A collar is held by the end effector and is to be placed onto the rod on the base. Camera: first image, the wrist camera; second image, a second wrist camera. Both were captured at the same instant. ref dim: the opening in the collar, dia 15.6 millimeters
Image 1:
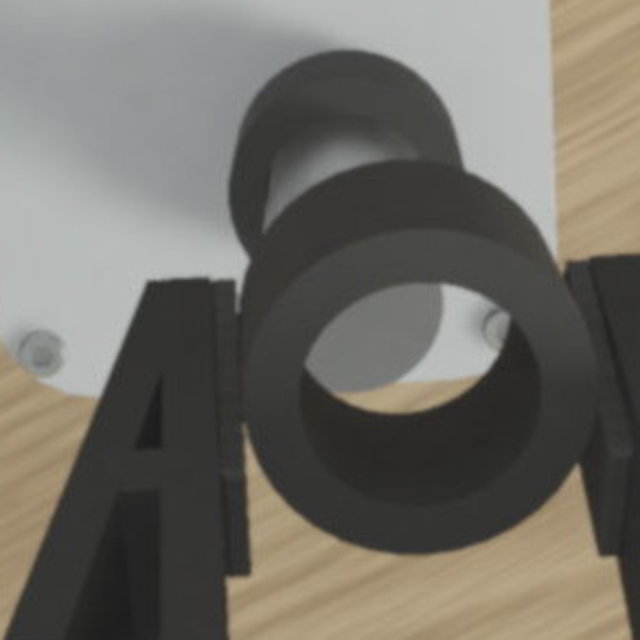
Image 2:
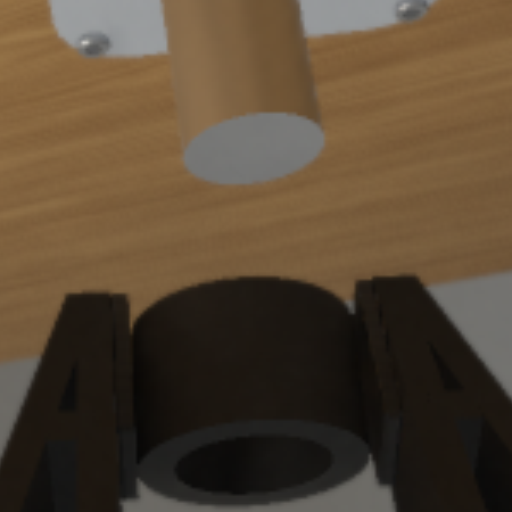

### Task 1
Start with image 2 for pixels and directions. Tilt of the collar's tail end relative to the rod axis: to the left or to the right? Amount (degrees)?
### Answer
left, 3 degrees
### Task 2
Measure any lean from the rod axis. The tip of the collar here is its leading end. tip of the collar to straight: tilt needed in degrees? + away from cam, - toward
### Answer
-4°
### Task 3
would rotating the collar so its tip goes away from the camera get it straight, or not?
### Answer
no
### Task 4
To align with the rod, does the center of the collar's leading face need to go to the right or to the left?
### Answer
right
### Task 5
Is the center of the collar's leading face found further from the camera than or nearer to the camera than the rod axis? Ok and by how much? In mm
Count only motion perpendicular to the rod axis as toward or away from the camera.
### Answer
further, 4.4 mm
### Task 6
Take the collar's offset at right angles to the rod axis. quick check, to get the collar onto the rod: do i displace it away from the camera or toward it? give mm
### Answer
toward the camera, 4.4 mm
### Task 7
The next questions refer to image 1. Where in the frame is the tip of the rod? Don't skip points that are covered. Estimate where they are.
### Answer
(349,304)
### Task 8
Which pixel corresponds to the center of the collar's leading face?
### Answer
(399,311)
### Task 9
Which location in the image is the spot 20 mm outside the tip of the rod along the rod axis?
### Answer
(350,387)
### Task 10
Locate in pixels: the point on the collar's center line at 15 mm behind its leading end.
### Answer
(420,396)
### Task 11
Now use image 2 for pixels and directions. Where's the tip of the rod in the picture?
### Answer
(254,150)
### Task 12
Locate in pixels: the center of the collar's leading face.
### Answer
(240,328)
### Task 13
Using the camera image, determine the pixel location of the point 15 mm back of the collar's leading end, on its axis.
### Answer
(253,465)
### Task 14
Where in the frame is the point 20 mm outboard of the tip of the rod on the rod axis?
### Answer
(282,324)
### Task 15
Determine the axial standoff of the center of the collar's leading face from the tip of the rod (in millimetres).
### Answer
17.9 mm
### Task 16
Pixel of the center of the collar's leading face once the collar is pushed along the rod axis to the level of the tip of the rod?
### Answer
(217,175)
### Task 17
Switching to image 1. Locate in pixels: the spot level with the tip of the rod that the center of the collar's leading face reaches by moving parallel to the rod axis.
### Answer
(393,244)
